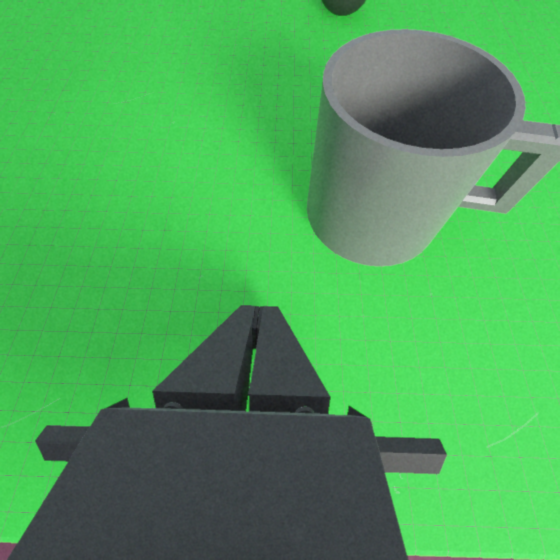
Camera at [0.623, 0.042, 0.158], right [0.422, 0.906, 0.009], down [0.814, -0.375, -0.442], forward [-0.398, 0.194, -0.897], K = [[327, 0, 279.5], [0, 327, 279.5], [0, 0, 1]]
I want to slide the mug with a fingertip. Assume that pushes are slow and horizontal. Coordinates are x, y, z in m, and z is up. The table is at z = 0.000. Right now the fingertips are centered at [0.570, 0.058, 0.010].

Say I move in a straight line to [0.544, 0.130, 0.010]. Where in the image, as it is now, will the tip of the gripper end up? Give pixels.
[361, 222]

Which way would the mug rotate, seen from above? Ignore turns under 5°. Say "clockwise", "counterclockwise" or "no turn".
no turn

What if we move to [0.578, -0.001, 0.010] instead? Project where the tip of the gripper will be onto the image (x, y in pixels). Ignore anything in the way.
[142, 384]

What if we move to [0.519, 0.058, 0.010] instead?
[221, 233]

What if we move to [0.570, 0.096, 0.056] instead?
[348, 232]

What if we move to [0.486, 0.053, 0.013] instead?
[192, 190]
